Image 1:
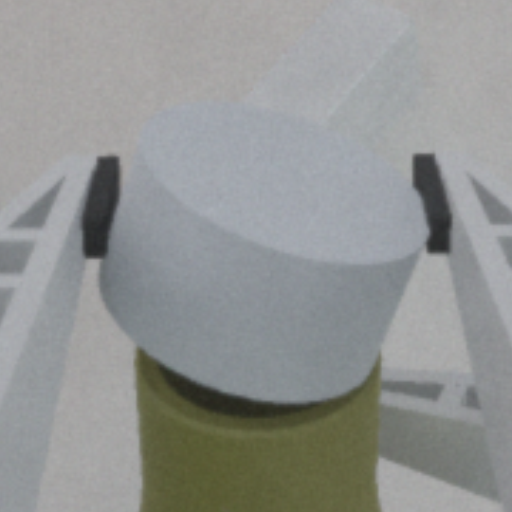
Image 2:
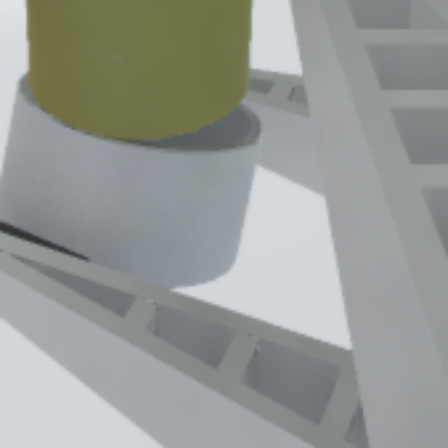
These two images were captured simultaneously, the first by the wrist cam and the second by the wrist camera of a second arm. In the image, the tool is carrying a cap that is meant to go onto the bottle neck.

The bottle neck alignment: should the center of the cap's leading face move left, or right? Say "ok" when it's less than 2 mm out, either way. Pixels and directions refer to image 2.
ok
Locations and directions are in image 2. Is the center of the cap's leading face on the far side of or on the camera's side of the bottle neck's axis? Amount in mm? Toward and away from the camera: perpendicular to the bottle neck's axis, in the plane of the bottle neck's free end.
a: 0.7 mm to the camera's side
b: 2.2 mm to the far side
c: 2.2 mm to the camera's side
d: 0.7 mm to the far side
b
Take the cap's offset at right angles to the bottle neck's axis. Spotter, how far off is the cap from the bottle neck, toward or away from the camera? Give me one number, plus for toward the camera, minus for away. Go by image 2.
-2.2 mm
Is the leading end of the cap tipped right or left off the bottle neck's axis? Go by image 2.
right
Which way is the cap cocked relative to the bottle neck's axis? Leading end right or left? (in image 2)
right
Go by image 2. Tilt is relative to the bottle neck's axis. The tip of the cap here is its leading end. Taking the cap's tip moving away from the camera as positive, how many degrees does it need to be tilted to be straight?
-15°
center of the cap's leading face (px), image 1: (238, 309)
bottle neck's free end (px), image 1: (258, 350)
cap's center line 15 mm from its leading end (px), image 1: (280, 193)
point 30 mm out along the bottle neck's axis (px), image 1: (255, 111)
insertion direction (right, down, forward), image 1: [0.00, 0.88, 0.47]
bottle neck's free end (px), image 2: (139, 77)
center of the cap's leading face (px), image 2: (141, 102)
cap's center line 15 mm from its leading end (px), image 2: (119, 212)
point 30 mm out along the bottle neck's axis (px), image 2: (139, 269)
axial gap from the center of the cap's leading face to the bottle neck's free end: 5.1 mm
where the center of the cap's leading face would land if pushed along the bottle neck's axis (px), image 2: (141, 67)
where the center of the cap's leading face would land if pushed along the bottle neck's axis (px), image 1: (239, 346)
